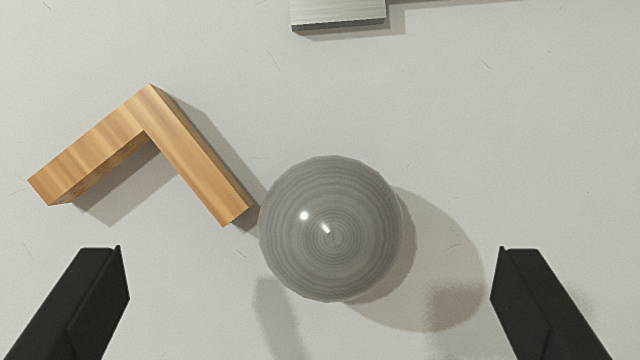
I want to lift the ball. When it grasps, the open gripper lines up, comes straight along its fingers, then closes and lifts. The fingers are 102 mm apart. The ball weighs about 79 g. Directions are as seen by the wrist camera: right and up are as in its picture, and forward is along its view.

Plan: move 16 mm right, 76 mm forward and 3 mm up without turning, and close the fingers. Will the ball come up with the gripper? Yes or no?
Yes

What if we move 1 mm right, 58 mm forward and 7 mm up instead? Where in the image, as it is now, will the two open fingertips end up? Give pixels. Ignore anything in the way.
(182, 229) and (446, 229)

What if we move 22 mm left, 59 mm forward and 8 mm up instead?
(123, 225) and (386, 226)

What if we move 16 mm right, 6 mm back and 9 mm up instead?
(178, 242) and (562, 243)

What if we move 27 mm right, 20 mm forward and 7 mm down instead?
(234, 282) and (557, 282)

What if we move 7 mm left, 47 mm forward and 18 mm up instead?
(152, 200) and (431, 201)

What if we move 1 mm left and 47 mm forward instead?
(171, 249) and (450, 250)
